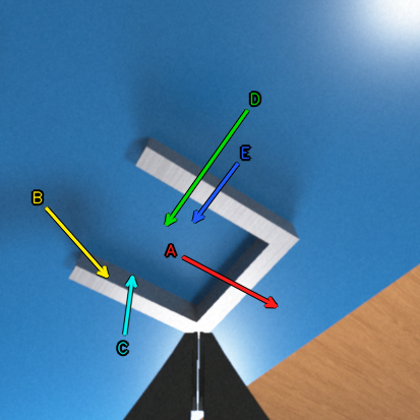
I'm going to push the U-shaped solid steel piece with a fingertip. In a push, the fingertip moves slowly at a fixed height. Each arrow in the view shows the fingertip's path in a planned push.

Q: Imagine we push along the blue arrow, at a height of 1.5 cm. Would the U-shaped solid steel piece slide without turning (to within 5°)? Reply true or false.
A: false
